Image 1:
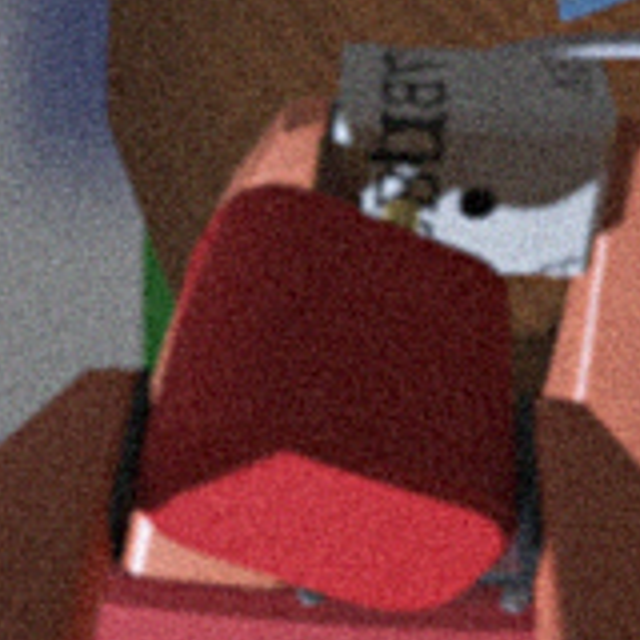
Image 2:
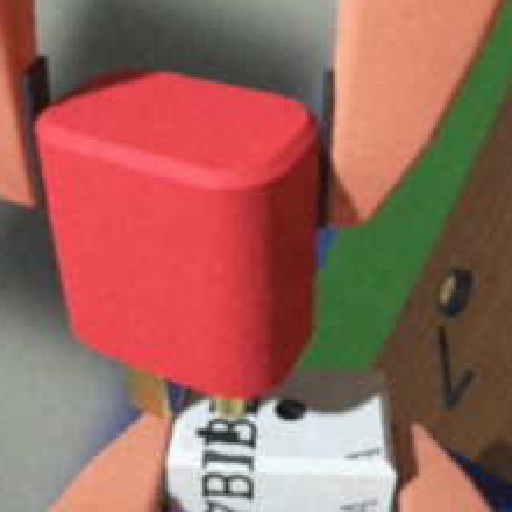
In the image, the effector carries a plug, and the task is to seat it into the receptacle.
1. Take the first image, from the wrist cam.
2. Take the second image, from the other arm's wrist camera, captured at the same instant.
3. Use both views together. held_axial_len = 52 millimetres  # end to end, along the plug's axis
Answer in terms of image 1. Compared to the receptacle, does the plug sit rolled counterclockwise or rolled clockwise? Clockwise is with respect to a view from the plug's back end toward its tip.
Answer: clockwise
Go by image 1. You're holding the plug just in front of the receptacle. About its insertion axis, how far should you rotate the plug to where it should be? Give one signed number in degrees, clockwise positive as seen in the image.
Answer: -22°
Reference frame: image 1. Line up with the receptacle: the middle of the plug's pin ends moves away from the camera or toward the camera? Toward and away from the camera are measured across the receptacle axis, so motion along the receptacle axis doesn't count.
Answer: away
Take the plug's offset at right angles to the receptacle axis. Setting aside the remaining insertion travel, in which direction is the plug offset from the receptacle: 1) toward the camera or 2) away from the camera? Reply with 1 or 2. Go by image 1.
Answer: 1
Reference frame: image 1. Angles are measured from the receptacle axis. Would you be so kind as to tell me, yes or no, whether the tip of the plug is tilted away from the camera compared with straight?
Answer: No
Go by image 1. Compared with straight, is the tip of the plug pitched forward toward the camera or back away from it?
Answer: The tip is pitched forward toward the camera.
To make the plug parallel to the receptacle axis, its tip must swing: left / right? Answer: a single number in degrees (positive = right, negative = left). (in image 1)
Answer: -2
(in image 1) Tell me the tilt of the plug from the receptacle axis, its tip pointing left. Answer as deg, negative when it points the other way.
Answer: -2
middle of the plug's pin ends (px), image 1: (358, 194)
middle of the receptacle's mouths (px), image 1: (431, 202)
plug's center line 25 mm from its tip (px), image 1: (343, 336)
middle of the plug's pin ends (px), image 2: (198, 397)
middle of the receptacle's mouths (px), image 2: (253, 408)
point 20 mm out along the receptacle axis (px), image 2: (255, 313)
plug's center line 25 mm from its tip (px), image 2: (186, 281)
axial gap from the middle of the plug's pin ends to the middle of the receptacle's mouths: 0.7 mm
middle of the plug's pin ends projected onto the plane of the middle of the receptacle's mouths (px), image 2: (198, 400)
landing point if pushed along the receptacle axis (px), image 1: (359, 191)
